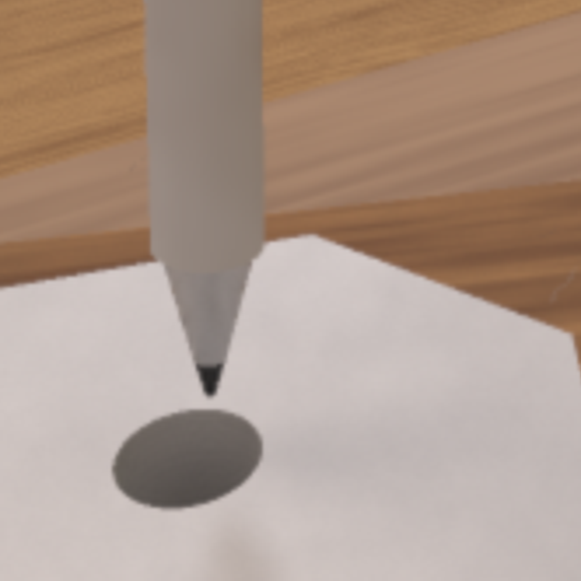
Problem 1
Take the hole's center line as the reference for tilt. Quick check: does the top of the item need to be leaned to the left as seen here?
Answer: Yes.
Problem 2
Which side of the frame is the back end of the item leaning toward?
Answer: Right
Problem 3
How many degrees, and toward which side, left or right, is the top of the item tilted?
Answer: 8 degrees, right
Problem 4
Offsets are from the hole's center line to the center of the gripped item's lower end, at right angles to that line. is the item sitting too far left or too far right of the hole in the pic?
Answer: too far right
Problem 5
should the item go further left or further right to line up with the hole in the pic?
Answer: further left
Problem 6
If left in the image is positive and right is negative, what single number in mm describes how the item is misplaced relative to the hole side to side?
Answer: -4 mm
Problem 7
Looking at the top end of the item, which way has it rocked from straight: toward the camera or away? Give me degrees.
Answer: Away from the camera, 7°
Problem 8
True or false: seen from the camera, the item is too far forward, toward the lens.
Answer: False
